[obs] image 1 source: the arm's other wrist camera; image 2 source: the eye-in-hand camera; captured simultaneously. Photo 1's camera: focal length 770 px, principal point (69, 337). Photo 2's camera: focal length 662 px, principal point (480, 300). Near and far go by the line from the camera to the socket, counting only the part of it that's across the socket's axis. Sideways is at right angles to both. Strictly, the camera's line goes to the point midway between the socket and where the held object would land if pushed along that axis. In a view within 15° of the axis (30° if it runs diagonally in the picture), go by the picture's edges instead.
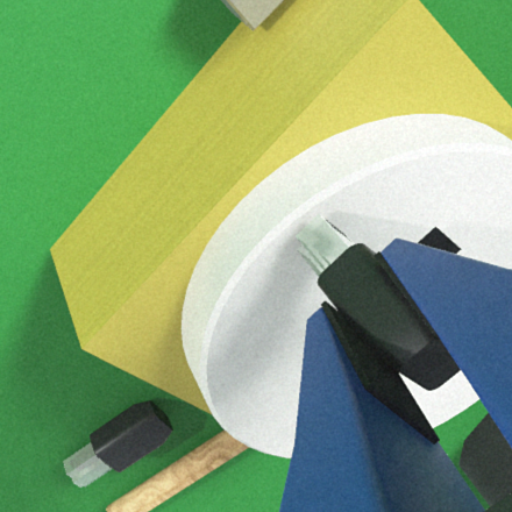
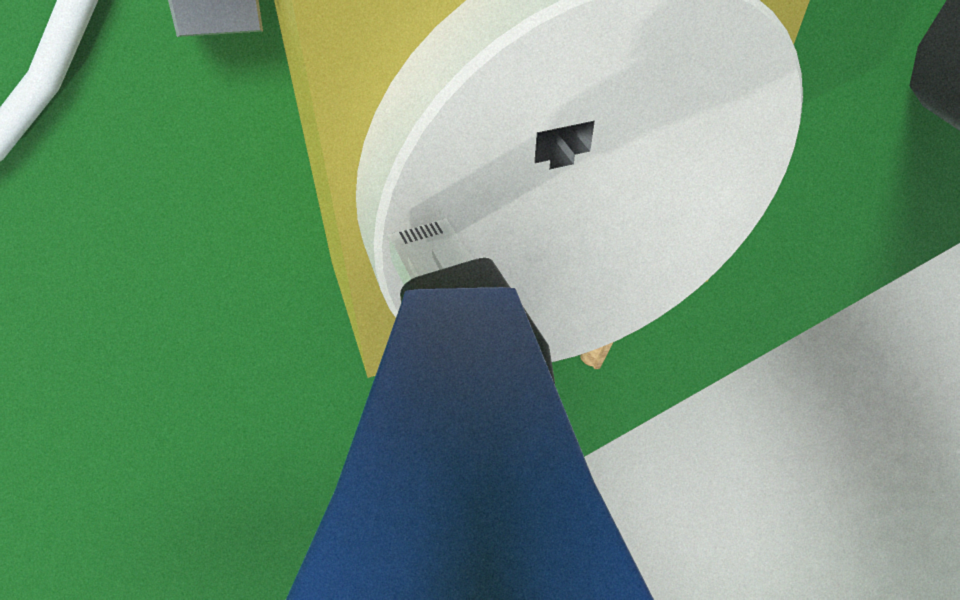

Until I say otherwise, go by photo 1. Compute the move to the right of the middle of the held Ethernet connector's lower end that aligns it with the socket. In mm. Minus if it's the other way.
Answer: 16.0
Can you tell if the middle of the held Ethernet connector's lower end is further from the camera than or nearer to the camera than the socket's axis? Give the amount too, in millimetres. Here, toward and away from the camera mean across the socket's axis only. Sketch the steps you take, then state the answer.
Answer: Photo 1: tip at (321, 235), socket at (436, 248)
Photo 2: tip at (418, 238), socket at (564, 142)
Let g be the gap along the axis, d the offset away from photo 1's camera, and s the offset to the right in photo 1
s ≈ -16.0 mm
In photo 1 it looks -18.0 mm out along the axis: 0.75 g + 0.66 d + 0.04 s = -18.0
In photo 2 it looks -32.3 mm across the axis (right is positive): 0.75 d + 0.67 s = -32.3
Solving: g = 2.2 mm, d = -28.8 mm
=> nearer, 28.8 mm
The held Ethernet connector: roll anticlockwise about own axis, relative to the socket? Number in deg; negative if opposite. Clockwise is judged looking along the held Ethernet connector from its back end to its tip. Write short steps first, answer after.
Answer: Across its tip, its midline runs from (306, 250) to (336, 220)
Matched to the socket, that would run from (306, 250) to (336, 220)
So it's rolled about 0°
=> 0
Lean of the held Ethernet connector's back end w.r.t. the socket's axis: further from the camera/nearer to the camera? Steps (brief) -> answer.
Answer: Tip at (321, 235)
30 mm back along its center line: (397, 323)
If it were straight, that would be at (391, 319)
The difference has a component of 6.6 px further from the camera
At about 3.47 px/mm, that's 6.6 / 3.47 = 1.9 mm
Its back end leans asin(1.9 / 30) = 4° that way, so its tip points nearer to the camera
=> further
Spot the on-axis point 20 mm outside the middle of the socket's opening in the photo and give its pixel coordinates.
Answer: (488, 299)
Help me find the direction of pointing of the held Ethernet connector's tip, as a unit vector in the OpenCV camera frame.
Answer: [-0.24, -0.65, 0.72]
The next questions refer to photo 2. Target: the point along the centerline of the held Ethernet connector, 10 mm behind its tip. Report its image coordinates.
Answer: (437, 272)
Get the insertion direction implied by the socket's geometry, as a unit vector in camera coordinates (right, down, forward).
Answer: [-0.35, -0.69, 0.64]
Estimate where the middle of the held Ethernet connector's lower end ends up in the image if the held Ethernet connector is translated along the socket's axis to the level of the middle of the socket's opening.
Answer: (414, 231)
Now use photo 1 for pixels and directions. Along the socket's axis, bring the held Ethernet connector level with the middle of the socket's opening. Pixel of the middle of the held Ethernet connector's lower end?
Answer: (317, 230)
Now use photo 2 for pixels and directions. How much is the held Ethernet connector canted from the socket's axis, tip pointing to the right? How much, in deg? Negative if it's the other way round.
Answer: -3
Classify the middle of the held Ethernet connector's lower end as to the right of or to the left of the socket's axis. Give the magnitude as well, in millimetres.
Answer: left, 33.1 mm
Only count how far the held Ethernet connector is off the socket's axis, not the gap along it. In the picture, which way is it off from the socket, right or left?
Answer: left
